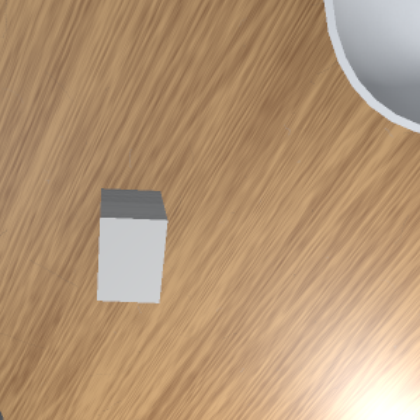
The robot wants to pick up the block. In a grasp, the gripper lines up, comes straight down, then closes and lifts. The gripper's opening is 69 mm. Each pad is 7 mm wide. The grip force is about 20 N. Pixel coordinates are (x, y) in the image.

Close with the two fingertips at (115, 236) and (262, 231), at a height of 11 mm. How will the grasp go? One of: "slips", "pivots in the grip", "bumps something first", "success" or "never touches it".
bumps something first
